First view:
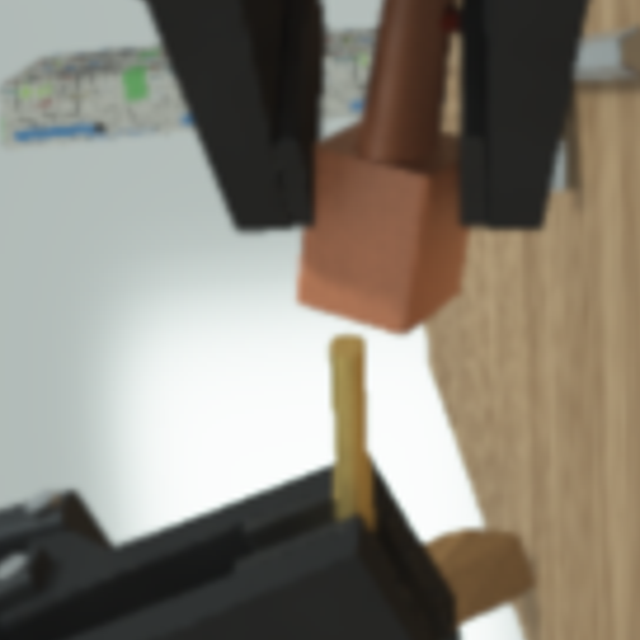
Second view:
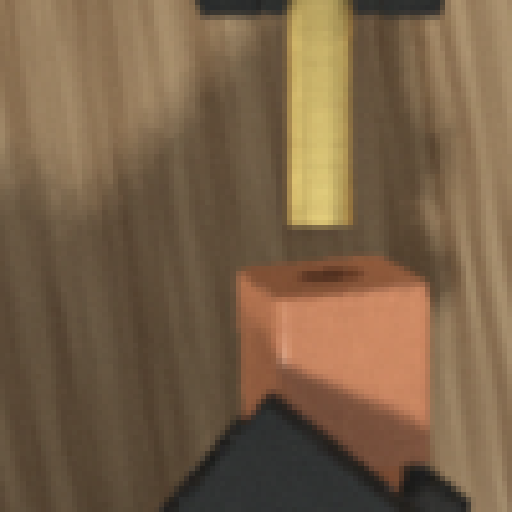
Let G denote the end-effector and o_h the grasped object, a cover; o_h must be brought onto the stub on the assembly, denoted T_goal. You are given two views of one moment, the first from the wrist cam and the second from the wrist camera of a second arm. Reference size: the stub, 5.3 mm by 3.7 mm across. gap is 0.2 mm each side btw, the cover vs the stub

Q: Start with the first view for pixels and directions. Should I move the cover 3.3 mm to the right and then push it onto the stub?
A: No. That move goes the wrong way. Swing the cover's back end 8.3° to the left, pivoting on its leading end. Turn it 22.3° anticlockwise, as seen from its back end. Shift the cover 3.3 mm to the left. Then slide it straight on.
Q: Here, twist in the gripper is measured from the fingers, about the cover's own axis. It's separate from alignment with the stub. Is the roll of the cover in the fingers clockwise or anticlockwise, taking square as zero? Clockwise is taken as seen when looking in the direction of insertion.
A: clockwise
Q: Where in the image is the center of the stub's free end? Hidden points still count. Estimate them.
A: (347,344)
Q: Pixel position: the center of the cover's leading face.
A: (379,299)
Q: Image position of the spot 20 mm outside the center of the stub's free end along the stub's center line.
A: (339,148)
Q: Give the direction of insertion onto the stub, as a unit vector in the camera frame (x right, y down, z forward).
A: [0.00, 0.89, 0.45]
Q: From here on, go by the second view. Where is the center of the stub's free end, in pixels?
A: (319,224)
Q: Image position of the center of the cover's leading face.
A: (331,275)
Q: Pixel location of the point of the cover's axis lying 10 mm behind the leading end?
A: (333,386)
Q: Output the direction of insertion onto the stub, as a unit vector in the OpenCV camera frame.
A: [0.00, -1.00, -0.02]
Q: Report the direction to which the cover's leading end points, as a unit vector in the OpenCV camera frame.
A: [-0.01, -0.99, -0.16]
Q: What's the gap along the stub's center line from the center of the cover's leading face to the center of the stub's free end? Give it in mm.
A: 4.5 mm
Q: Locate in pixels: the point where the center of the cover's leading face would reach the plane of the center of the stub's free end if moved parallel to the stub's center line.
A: (330,222)
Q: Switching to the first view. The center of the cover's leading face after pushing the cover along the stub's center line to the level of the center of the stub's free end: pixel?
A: (380,341)
